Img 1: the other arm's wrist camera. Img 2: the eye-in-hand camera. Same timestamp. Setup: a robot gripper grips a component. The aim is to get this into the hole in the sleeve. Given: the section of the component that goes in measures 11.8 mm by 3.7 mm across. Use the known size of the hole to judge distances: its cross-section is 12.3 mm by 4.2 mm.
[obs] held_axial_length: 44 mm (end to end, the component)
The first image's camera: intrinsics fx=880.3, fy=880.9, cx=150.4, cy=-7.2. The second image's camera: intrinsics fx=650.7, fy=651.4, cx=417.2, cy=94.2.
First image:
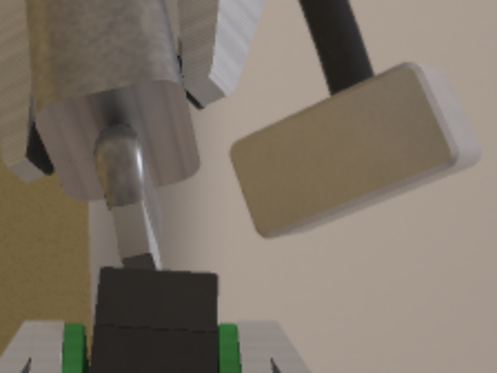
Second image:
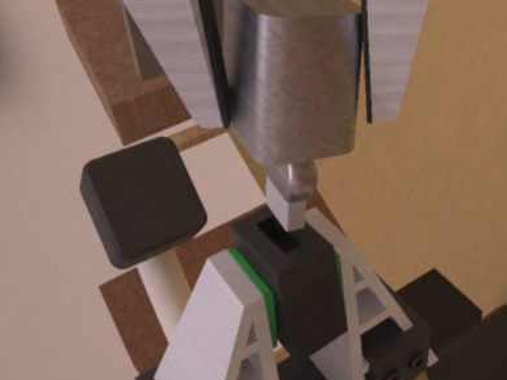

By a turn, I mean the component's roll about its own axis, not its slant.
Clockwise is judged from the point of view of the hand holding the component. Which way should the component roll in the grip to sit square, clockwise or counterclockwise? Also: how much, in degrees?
28 degrees clockwise

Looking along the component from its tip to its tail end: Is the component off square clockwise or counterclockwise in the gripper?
Clockwise

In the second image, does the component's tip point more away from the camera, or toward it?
Away

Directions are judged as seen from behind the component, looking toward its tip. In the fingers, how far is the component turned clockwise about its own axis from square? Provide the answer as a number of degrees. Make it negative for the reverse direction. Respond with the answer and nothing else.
-28
